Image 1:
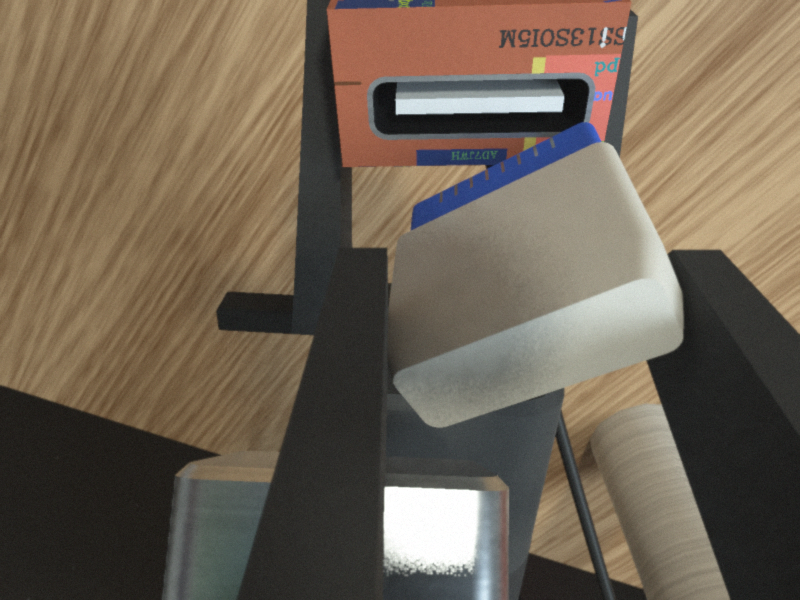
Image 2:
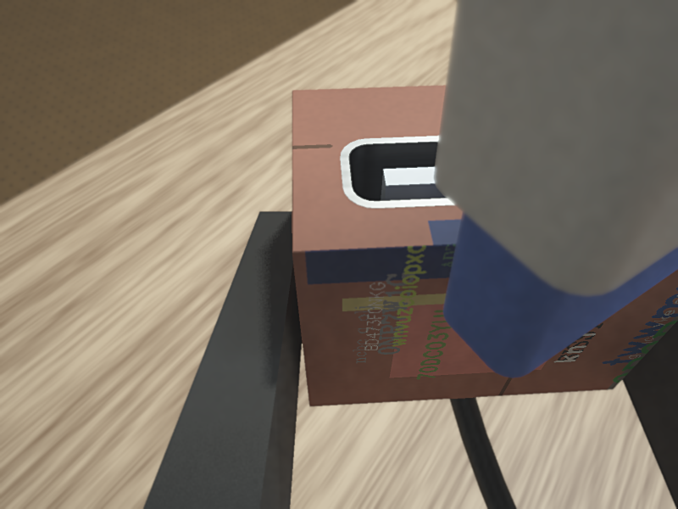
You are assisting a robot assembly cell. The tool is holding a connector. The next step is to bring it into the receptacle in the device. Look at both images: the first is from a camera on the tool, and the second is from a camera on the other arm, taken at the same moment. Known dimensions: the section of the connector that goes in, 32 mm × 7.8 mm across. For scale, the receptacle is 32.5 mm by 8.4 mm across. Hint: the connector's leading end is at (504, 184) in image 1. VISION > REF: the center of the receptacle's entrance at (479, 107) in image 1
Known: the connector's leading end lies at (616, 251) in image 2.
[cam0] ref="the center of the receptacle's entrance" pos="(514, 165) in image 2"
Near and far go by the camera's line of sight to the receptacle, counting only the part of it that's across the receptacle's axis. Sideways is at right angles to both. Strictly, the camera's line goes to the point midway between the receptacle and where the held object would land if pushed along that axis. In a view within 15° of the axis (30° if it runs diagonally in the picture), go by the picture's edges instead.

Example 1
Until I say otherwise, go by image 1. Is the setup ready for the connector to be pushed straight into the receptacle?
Not yet. Swing the connector's tail end 2° further from the camera, pivoting on its leading end. Roll it 29° clockwise, as seen from its tail end. Move the connector 1.6 mm to the left and 13.2 mm nearer to the camera. Then push it straight in.

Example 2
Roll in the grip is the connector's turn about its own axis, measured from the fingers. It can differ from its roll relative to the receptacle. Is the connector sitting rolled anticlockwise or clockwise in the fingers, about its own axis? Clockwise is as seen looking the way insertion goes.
Anticlockwise
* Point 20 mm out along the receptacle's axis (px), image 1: (490, 170)
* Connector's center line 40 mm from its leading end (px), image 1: (529, 350)
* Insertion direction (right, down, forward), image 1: [0.03, -0.64, 0.77]
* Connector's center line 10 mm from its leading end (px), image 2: (671, 153)
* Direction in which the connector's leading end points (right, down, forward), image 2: [0.04, 0.65, 0.76]
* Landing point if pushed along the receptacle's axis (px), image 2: (609, 262)
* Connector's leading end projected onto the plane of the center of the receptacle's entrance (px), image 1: (503, 179)

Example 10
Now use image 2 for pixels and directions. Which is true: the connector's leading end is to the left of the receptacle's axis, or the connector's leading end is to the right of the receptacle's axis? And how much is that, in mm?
Right, 10.9 mm

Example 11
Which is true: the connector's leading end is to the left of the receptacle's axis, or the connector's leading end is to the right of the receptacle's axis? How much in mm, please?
Right, 10.9 mm
